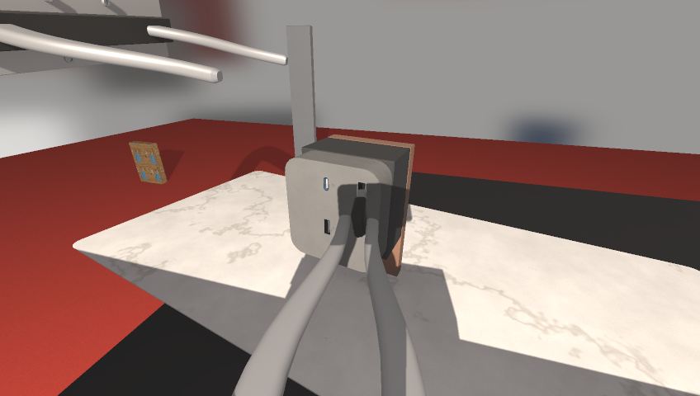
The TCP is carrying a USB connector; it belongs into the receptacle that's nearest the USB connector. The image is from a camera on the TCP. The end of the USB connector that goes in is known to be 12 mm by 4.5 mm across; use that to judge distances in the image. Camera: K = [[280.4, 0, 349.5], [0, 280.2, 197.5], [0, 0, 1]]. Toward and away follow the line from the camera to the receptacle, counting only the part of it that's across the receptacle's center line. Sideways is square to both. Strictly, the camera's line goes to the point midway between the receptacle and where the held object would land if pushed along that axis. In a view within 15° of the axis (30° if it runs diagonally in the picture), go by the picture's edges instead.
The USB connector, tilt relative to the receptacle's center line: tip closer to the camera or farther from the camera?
farther
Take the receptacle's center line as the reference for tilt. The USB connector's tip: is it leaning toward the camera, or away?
away
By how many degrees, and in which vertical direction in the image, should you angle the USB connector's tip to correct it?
17° down
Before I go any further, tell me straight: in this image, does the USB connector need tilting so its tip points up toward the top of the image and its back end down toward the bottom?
No
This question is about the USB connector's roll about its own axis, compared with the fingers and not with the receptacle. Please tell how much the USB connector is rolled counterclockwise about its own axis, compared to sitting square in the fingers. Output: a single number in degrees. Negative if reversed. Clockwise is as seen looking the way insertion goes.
+14
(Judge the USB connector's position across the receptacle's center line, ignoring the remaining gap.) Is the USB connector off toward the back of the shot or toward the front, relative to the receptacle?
Toward the front
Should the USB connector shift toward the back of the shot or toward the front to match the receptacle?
Toward the back
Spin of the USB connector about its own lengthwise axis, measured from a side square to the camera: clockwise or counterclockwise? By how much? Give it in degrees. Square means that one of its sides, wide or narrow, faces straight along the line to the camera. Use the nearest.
15° counterclockwise
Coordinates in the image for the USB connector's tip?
(362, 198)
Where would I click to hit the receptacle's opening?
(361, 191)
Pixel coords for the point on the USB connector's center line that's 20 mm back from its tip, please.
(360, 214)
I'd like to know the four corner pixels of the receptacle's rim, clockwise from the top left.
(358, 181), (365, 183), (364, 200), (357, 199)
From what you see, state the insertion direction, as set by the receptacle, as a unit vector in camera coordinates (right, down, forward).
[0.44, -0.37, 0.82]
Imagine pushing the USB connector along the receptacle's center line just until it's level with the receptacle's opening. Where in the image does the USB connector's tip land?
(368, 192)
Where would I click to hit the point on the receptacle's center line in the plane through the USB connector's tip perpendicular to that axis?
(355, 196)
